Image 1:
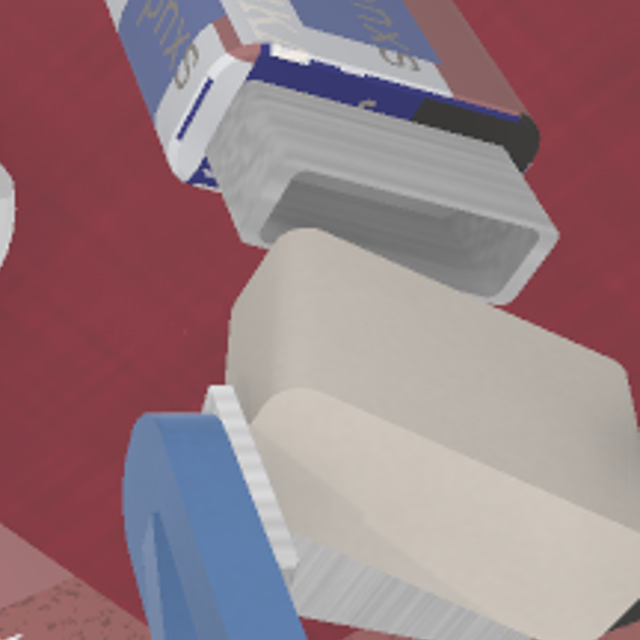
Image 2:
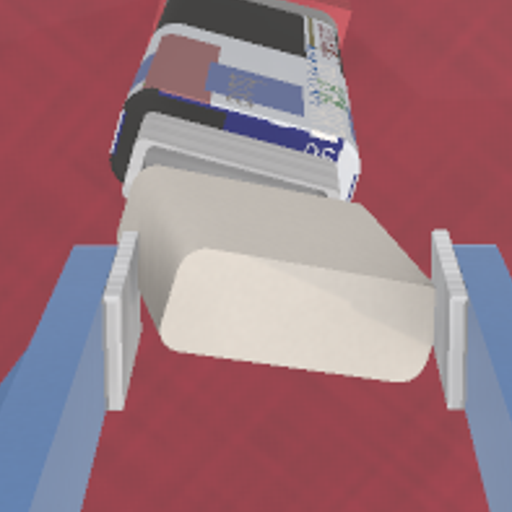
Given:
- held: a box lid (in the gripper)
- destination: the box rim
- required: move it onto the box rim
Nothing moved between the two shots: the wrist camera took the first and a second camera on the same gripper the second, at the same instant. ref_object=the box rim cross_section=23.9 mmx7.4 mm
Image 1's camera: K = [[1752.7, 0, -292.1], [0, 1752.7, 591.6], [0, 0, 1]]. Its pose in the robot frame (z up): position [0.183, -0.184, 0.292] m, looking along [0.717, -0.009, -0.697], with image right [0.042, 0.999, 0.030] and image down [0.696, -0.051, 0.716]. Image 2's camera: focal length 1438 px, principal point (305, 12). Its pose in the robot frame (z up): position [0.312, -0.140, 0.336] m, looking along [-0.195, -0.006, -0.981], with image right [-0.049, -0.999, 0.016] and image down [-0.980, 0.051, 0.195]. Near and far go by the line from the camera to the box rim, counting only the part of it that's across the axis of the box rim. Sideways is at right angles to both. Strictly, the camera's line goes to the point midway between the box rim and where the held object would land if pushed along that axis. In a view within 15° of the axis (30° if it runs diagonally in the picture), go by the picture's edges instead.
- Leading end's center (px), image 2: (246, 227)
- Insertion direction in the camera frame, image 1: [-0.03, -0.72, 0.70]
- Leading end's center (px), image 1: (425, 347)
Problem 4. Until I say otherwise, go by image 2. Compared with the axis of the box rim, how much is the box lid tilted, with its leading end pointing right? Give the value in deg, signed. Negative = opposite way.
-17.3
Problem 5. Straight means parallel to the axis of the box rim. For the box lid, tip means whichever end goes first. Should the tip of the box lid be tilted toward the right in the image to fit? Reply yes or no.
yes
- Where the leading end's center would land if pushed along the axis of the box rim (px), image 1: (372, 243)
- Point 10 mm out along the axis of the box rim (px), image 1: (442, 316)
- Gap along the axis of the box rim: 13 mm
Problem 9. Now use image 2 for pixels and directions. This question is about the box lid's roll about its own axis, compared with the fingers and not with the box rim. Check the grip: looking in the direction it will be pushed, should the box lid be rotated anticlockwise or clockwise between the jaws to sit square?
It should be rotated anticlockwise between the jaws.
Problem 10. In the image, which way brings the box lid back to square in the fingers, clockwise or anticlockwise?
anticlockwise
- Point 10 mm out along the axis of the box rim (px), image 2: (228, 225)
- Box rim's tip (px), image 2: (231, 194)
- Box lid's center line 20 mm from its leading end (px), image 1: (436, 518)
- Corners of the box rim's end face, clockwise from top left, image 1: (283, 158), (565, 231), (507, 308), (234, 240)
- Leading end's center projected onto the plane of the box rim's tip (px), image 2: (249, 189)
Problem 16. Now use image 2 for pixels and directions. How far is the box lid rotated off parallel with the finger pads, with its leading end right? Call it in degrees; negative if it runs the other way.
-17.1
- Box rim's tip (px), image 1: (399, 236)
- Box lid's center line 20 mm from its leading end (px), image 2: (305, 316)
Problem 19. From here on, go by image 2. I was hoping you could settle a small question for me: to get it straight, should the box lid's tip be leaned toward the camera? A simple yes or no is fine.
No
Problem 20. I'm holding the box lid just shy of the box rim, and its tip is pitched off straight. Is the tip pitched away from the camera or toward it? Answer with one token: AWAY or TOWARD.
TOWARD
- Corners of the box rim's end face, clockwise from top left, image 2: (136, 136), (343, 192), (325, 252), (119, 197)
